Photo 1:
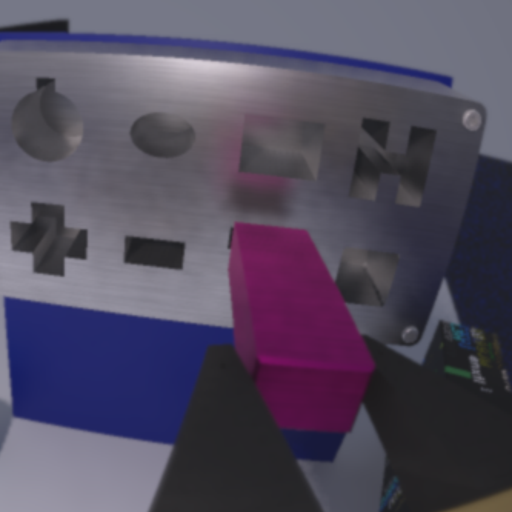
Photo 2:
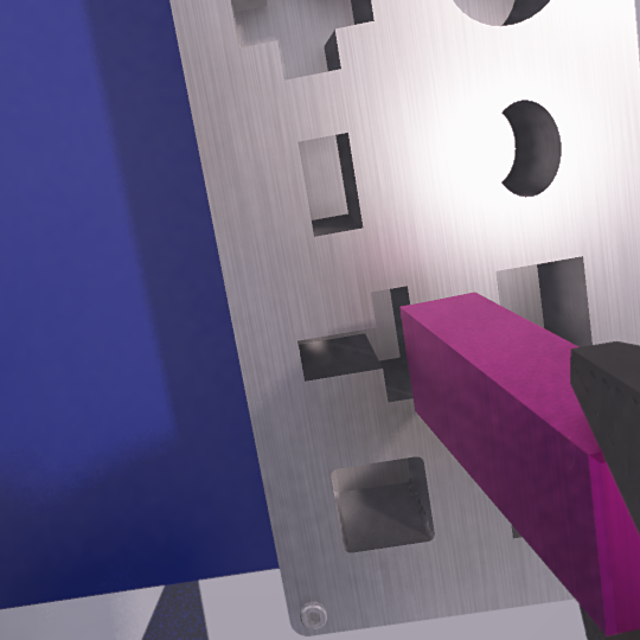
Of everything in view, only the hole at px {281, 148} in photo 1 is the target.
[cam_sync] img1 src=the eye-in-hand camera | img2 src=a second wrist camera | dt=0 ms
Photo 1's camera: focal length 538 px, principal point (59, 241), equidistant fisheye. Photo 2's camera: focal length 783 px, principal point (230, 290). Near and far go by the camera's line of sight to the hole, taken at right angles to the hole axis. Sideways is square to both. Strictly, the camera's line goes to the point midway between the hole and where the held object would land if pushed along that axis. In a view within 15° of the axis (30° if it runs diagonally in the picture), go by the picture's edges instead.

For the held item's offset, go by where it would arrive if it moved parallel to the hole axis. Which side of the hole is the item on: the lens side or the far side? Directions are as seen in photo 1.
the far side
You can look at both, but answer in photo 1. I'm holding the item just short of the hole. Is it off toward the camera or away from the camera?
It's off away from the camera.
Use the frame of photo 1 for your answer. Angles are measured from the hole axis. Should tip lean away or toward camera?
toward
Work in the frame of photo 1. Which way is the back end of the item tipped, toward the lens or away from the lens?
Toward the lens
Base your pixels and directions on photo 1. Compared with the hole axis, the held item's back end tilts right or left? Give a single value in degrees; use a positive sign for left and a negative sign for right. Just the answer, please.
-3
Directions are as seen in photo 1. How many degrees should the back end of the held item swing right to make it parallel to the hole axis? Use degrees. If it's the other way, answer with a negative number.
-3
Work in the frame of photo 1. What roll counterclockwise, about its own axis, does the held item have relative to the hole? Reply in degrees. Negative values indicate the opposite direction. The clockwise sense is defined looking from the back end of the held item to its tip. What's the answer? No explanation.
0
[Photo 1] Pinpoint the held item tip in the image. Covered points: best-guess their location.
(266, 248)
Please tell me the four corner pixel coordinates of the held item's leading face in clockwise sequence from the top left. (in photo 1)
(236, 223), (303, 231), (295, 273), (230, 266)
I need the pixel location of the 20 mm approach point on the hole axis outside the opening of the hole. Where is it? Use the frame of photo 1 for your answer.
(291, 170)
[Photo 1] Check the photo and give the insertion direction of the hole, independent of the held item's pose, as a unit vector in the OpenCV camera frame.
[0.26, -0.44, 0.86]
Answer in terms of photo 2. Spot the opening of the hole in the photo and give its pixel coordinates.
(545, 320)
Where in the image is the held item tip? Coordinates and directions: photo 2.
(443, 351)
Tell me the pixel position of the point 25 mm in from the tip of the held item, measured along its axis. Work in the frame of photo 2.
(496, 395)
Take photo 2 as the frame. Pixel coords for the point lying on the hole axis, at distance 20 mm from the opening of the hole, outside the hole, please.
(585, 346)
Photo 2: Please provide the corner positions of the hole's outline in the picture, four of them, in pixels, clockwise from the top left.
(495, 271), (583, 256), (595, 368), (509, 381)
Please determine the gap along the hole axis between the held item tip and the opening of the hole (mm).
16.7
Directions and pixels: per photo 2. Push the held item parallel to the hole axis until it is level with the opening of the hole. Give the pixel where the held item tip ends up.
(425, 329)
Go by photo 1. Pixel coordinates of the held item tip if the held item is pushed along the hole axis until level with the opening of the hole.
(262, 223)
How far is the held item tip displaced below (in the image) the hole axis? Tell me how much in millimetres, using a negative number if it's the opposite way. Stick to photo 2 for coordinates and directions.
+2.2
